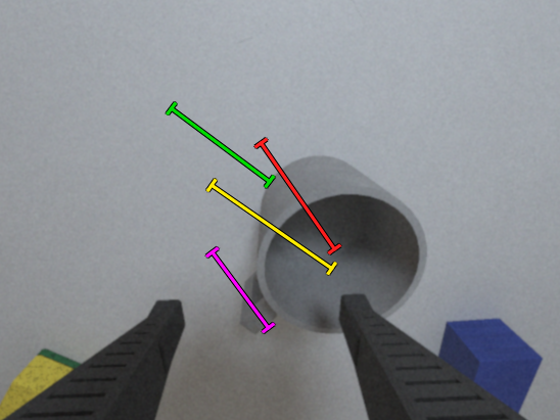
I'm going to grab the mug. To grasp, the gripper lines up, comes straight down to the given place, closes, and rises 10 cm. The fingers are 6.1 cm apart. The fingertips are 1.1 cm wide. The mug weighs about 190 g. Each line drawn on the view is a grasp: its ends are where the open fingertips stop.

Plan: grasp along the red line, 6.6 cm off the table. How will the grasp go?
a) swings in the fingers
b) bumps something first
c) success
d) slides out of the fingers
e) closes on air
c
